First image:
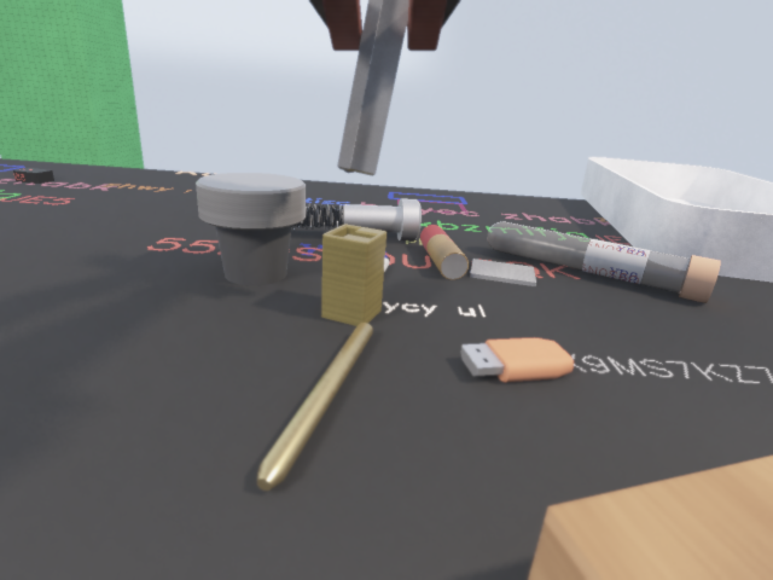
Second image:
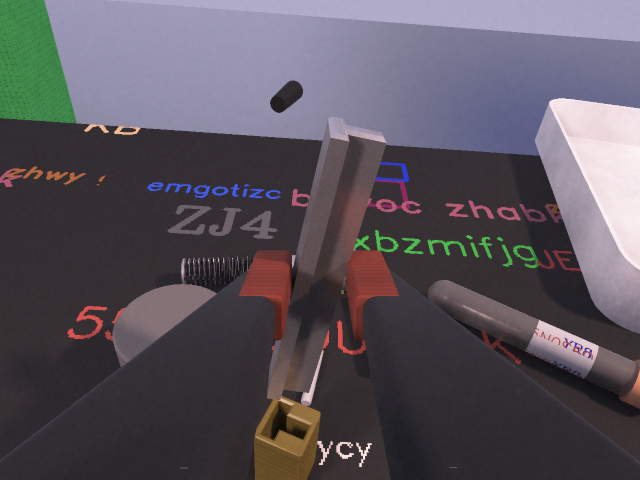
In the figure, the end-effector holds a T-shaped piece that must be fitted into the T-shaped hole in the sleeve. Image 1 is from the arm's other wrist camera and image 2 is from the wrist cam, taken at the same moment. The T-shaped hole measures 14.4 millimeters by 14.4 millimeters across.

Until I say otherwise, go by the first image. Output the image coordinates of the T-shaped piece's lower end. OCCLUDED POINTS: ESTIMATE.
(356, 172)

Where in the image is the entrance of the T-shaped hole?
(355, 232)

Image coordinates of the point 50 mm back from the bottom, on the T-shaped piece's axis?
(387, 16)

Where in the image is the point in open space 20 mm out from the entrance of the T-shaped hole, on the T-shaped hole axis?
(357, 177)

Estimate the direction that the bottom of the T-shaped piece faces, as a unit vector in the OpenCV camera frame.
[-0.22, 0.94, 0.27]

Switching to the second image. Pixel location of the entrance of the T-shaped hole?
(288, 423)

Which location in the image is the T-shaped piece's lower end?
(288, 386)

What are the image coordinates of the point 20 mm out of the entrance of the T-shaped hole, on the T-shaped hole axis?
(289, 389)

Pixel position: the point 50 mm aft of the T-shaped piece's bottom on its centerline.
(322, 260)

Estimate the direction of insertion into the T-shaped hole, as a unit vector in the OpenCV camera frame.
[-0.07, 0.79, 0.62]

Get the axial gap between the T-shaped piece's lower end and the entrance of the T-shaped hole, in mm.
21.9 mm

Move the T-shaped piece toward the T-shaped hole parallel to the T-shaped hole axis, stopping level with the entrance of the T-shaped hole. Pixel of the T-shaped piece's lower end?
(286, 423)

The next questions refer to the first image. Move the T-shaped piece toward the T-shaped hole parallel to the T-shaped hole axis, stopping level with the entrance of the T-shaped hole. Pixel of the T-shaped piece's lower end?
(354, 232)

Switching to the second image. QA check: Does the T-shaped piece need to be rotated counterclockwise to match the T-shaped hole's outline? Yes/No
No

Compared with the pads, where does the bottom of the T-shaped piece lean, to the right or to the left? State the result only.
left

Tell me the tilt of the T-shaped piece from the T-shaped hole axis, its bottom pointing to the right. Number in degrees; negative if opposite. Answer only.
-9

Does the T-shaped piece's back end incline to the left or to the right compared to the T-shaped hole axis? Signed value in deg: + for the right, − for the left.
9

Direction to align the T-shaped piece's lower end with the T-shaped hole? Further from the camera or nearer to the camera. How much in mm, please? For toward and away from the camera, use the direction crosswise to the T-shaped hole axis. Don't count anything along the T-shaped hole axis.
further, 0.1 mm

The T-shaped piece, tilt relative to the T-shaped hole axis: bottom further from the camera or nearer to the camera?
nearer

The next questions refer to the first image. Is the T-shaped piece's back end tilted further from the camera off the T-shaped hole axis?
yes
